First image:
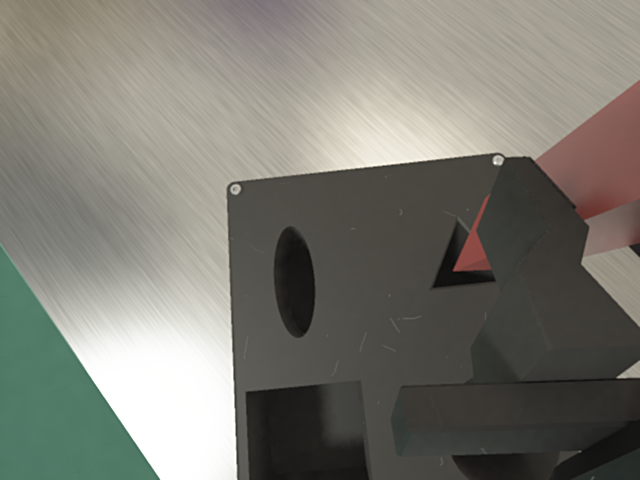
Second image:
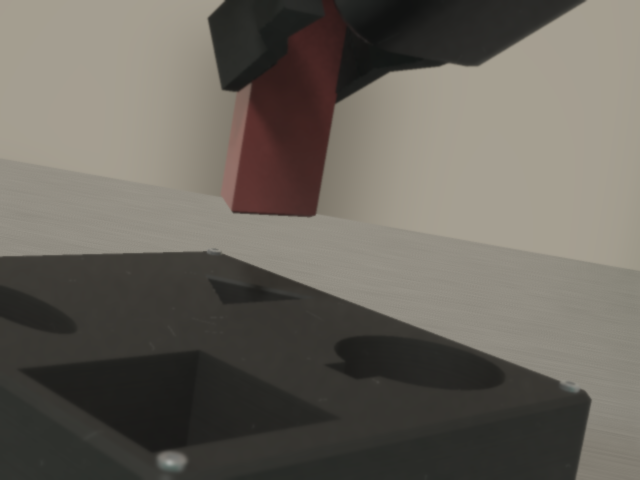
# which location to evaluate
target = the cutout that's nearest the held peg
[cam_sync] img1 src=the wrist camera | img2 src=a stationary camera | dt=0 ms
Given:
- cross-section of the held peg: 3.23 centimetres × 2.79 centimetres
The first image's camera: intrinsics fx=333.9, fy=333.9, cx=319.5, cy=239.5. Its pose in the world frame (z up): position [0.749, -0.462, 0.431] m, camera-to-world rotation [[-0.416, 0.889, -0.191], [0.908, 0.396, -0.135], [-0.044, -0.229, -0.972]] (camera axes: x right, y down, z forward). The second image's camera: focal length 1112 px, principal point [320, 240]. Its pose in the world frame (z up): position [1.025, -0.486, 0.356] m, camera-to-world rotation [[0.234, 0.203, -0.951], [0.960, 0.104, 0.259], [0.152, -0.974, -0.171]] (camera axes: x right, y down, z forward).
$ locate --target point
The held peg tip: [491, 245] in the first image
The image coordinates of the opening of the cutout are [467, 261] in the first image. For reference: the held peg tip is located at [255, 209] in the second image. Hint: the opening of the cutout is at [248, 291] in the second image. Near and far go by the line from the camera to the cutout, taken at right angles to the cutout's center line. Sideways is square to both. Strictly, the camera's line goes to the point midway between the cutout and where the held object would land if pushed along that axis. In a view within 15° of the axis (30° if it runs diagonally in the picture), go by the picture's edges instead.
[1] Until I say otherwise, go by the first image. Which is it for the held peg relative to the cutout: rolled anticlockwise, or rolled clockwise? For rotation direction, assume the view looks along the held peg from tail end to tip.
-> clockwise
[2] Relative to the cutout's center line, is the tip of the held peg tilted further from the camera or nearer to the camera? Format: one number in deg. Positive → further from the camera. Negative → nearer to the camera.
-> -1
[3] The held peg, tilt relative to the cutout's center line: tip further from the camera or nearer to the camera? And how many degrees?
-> nearer, 1°
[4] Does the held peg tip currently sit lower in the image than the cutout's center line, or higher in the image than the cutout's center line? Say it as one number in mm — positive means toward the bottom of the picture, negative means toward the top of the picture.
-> -2.0
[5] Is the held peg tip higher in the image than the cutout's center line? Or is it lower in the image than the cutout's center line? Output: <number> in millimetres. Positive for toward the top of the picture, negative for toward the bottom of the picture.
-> 2.0
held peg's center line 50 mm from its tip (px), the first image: [594, 198]
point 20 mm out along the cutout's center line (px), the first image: [486, 253]
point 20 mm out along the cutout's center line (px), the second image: [257, 227]
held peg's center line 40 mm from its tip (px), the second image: [277, 77]
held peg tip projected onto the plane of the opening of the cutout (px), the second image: [244, 289]
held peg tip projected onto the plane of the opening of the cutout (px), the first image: [466, 257]
